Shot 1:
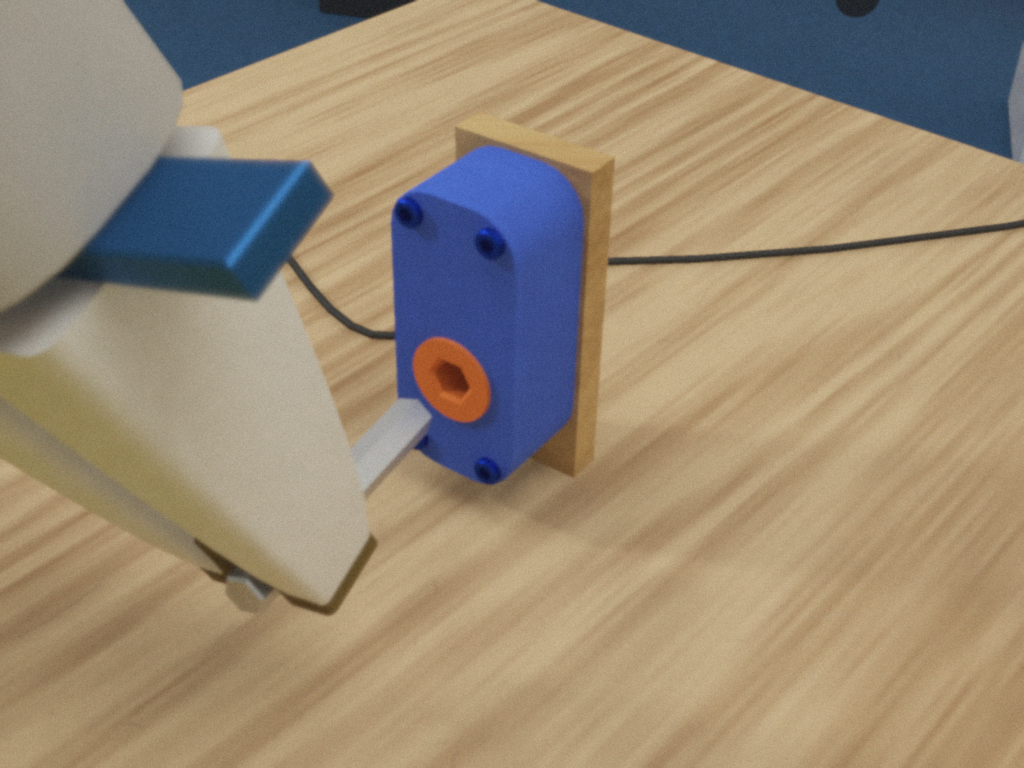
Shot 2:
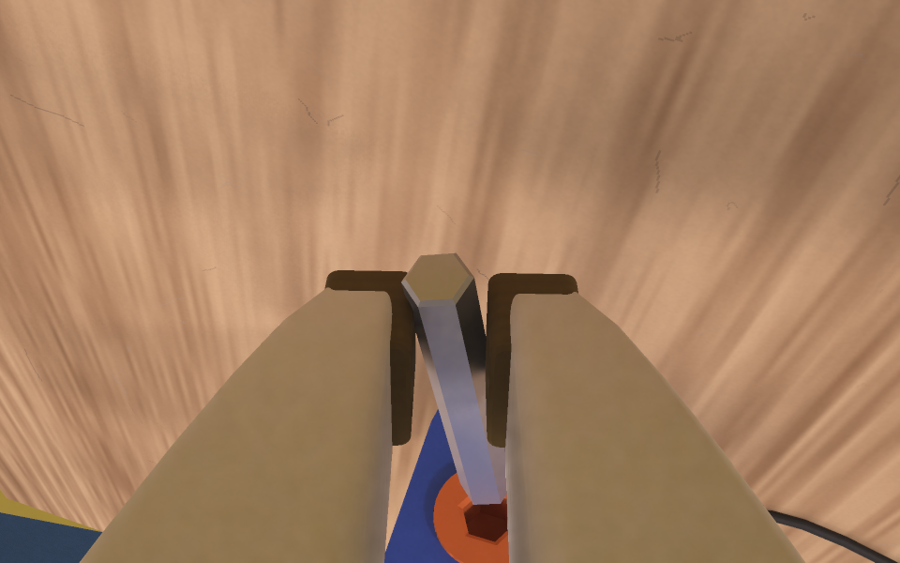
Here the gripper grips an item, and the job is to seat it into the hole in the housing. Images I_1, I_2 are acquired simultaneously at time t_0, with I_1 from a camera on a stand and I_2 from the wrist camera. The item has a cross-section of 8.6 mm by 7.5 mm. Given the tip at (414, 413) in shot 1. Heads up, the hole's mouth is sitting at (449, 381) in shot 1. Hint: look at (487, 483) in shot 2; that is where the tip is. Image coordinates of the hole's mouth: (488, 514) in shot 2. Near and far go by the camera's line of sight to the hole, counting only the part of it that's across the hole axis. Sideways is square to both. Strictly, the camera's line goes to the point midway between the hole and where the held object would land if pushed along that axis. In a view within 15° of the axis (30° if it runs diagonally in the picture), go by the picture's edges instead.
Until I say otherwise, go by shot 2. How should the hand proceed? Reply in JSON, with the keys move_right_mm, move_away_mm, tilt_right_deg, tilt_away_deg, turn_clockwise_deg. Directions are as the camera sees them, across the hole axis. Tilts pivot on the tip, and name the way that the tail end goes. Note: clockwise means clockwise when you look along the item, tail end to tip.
{"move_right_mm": 0.7, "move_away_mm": -0.4, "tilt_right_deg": 8, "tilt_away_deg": -1, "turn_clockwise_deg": 16}
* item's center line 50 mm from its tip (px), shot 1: (265, 573)
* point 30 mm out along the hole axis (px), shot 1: (351, 458)
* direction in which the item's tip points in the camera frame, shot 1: [0.45, -0.52, 0.72]
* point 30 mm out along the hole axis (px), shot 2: (496, 438)
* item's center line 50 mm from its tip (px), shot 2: (444, 307)
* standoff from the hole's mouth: 1.22 cm
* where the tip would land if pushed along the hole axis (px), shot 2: (484, 512)
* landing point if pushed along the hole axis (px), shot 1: (452, 383)
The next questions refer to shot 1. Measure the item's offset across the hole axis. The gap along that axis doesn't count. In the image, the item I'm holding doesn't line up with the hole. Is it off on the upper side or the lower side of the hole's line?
lower
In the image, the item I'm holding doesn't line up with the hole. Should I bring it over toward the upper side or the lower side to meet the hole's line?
upper
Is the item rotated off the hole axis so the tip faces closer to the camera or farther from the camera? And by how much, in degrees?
farther, 6°
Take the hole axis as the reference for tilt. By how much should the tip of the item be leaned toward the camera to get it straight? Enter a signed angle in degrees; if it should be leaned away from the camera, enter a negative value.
6°
